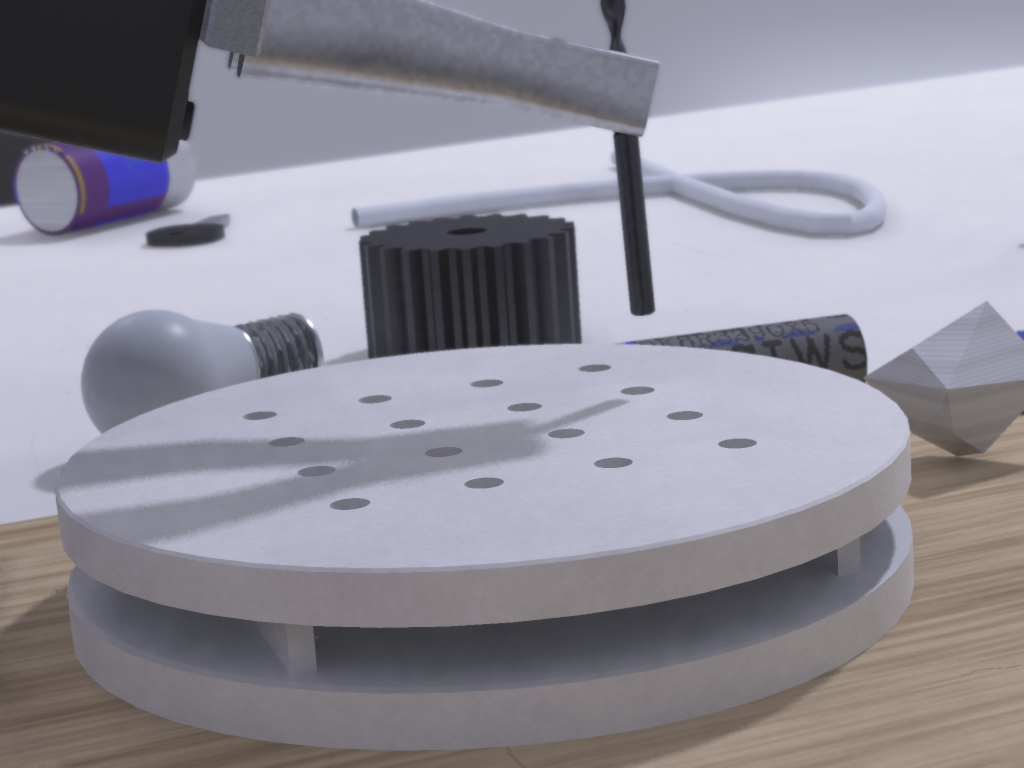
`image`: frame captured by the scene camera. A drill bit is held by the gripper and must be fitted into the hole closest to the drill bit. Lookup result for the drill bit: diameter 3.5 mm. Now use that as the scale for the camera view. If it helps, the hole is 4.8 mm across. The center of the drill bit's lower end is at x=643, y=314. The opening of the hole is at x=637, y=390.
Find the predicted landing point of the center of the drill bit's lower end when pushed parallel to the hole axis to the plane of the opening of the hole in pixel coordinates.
x=647, y=389

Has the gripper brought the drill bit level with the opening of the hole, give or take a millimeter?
No

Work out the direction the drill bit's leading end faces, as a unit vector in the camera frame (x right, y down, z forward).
[0.11, 0.97, 0.20]

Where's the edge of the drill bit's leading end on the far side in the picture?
x=643, y=311

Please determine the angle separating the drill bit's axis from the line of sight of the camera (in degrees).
80°

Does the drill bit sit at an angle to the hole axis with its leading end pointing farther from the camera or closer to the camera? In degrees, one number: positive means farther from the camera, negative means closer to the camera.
-2

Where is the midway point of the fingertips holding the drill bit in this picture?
x=639, y=96
